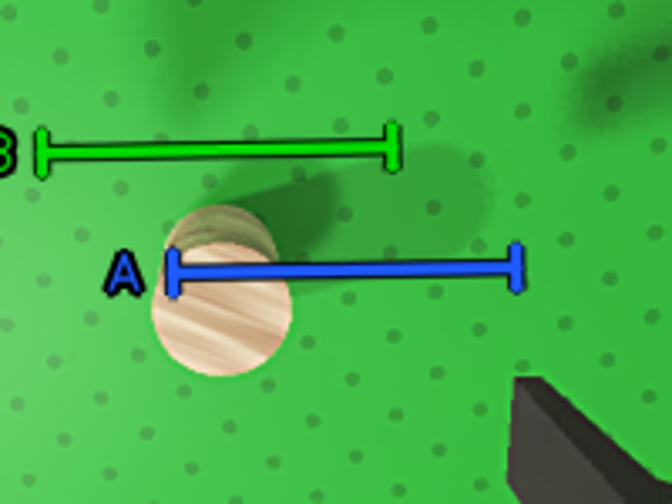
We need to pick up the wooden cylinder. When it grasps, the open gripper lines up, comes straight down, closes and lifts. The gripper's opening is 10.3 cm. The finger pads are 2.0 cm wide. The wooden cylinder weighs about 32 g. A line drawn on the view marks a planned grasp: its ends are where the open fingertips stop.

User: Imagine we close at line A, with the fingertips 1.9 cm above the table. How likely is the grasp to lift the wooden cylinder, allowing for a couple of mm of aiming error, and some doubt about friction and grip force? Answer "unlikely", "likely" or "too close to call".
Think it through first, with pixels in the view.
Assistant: Open fingertips: (173, 273) and (516, 267)
Way in: a finger hits the wooden cylinder at (157, 285).
Answer: unlikely
